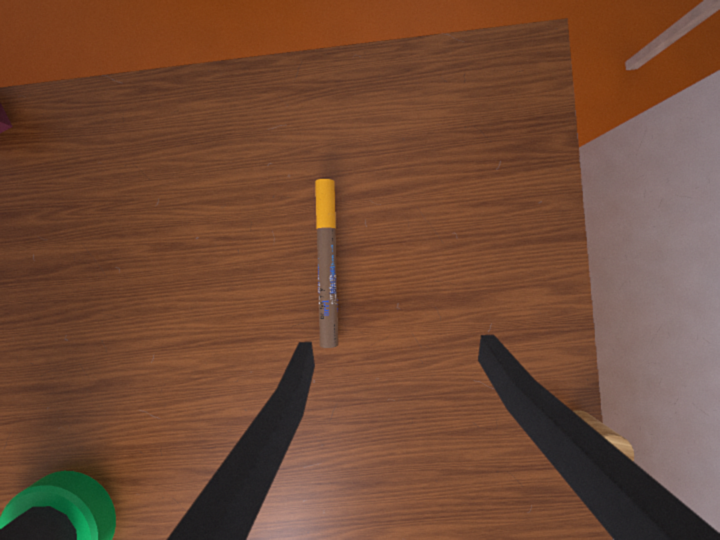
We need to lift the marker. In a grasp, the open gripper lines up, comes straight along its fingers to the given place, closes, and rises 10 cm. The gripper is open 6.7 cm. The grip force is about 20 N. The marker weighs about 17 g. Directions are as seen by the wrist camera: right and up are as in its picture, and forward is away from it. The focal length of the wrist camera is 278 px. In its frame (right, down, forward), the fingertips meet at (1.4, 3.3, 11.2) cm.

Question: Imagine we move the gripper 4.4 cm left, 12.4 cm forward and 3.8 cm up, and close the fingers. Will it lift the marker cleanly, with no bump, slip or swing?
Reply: Yes

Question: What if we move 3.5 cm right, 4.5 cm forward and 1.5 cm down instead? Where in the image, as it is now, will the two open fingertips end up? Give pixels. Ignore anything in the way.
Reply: (387, 356) and (505, 352)

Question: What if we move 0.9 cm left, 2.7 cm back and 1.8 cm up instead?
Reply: (271, 323) and (488, 314)

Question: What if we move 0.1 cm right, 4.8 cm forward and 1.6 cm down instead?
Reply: (329, 356) and (445, 352)

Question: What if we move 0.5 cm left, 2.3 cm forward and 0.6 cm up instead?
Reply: (311, 327) and (448, 321)

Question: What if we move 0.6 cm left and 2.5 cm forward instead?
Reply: (308, 339) and (444, 333)

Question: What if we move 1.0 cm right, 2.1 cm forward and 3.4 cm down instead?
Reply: (342, 412) and (482, 408)

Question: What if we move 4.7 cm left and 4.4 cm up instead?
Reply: (198, 246) and (362, 238)

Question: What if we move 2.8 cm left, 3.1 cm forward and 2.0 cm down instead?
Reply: (268, 374) and (397, 369)
